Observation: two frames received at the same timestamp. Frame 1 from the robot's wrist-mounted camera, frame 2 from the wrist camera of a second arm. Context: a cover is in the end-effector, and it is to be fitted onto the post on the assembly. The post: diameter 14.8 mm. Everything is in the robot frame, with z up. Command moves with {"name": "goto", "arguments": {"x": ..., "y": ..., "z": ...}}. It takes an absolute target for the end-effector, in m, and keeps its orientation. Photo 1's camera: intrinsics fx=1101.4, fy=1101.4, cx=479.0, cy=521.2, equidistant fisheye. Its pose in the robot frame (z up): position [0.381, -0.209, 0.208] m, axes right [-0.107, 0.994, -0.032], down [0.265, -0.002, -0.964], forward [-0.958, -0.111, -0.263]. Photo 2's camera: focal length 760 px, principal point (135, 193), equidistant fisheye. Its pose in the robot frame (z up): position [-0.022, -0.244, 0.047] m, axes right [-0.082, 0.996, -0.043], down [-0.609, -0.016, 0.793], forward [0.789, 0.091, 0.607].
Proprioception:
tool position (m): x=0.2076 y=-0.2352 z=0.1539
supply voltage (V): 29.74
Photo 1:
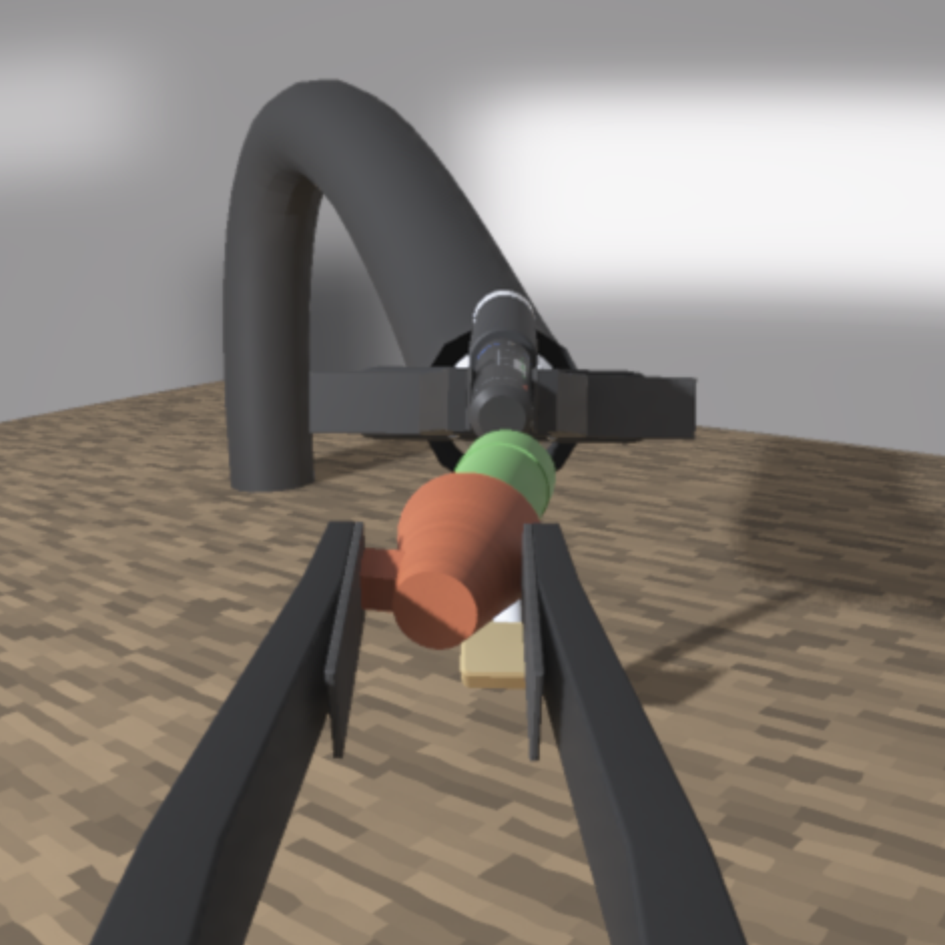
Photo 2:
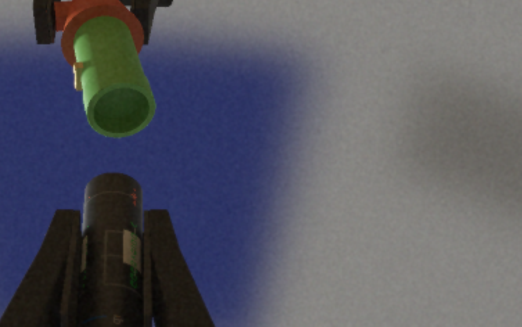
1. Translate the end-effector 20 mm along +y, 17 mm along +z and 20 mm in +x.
{"name": "goto", "arguments": {"x": 0.2276, "y": -0.2152, "z": 0.1709}}
